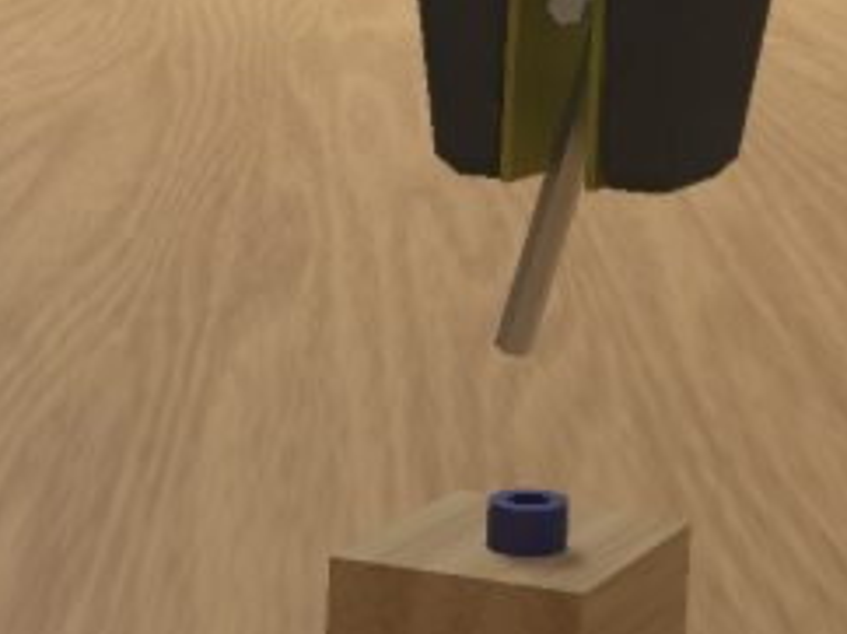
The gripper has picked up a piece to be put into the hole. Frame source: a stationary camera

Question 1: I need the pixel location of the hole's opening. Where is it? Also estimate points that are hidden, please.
(528, 499)

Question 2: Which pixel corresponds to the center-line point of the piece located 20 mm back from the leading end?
(581, 119)

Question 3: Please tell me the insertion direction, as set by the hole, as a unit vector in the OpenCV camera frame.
[-0.05, 1.00, 0.05]

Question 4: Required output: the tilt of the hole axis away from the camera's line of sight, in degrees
75 degrees

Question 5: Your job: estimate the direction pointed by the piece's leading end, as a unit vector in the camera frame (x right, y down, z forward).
[-0.30, 0.95, 0.12]

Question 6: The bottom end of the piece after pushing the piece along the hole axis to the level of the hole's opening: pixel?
(504, 498)

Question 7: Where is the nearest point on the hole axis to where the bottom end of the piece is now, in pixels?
(535, 352)

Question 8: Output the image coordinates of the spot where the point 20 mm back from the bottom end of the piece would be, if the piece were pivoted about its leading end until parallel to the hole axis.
(523, 105)

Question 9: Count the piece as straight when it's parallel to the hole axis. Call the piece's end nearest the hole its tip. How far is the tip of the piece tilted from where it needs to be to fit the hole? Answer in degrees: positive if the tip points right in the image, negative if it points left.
-14°

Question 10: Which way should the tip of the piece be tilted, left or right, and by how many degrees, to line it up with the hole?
Right, 14 degrees

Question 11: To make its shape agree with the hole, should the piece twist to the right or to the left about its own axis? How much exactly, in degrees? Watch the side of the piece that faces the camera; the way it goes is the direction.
Hard to tell from this view: probably between 20 degrees left and 22 degrees right. I'd look again from closer, or from another side.

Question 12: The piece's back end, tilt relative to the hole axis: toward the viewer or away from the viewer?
Toward
